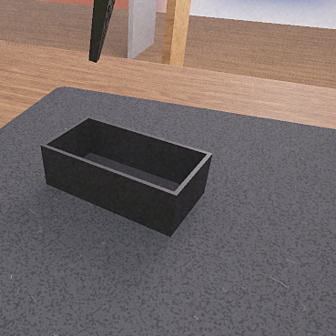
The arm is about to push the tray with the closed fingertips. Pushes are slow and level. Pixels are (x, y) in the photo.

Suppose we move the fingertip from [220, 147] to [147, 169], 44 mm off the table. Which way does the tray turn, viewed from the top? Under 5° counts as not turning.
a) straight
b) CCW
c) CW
c
